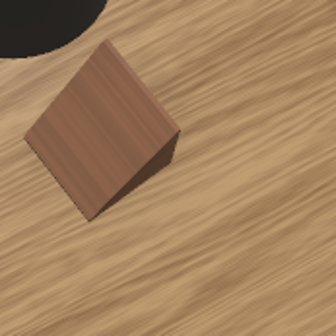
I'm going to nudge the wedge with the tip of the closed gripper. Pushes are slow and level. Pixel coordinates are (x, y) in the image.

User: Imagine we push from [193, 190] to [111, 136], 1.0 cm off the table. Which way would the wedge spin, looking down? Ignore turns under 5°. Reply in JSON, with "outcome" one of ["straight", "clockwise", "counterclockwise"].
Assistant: {"outcome": "straight"}
